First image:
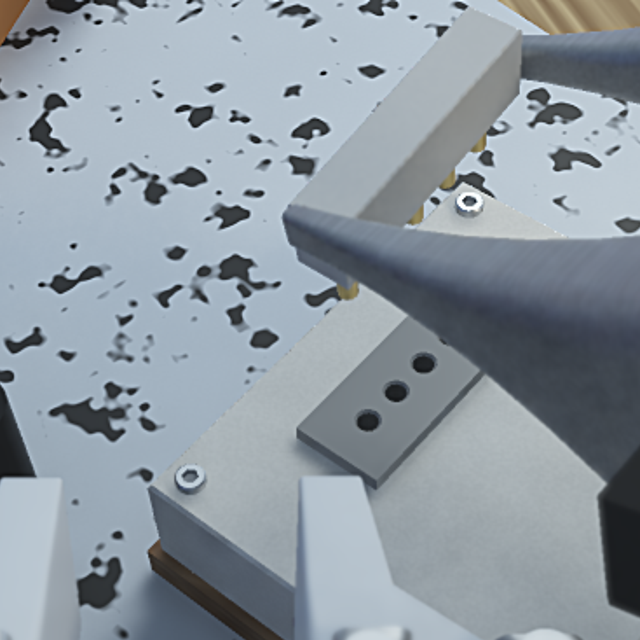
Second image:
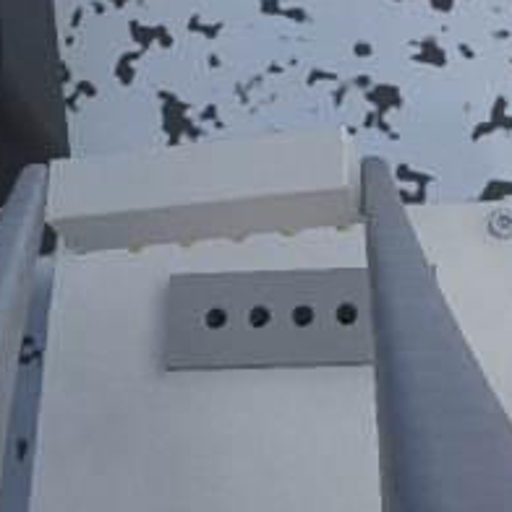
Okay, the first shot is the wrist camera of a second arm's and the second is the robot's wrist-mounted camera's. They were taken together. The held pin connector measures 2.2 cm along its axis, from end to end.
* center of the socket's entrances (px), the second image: (301, 315)
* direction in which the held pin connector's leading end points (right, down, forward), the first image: [0.16, 0.42, 0.89]
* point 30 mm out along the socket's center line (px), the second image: (284, 256)

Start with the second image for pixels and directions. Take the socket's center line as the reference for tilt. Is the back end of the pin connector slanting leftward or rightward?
It slants leftward.

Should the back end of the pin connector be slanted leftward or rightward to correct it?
It should be slanted rightward.
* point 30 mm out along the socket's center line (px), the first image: (432, 244)
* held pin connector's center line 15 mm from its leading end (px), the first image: (408, 148)
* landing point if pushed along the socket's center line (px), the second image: (269, 316)
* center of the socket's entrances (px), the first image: (423, 363)
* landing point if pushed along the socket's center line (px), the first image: (403, 384)
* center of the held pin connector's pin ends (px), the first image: (413, 216)
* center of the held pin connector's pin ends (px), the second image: (237, 232)
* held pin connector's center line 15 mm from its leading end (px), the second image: (207, 192)

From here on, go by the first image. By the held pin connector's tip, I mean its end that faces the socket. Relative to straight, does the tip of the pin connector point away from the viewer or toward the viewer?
away

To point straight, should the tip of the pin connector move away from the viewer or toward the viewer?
toward
